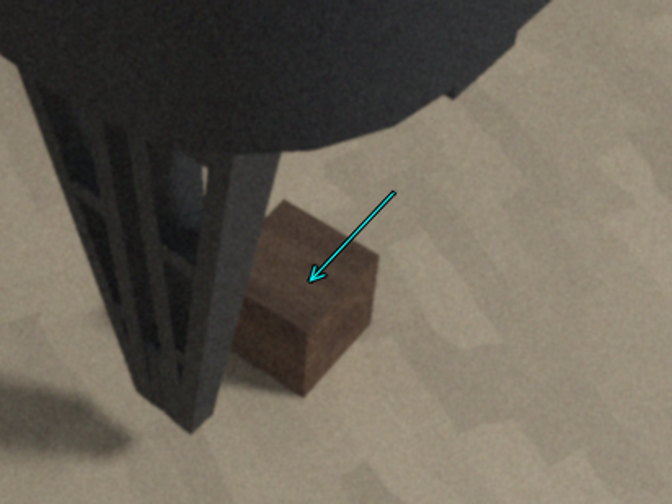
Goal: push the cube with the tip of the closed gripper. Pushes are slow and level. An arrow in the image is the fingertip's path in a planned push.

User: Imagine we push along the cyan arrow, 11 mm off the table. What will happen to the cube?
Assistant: It slides along with almost no turn.
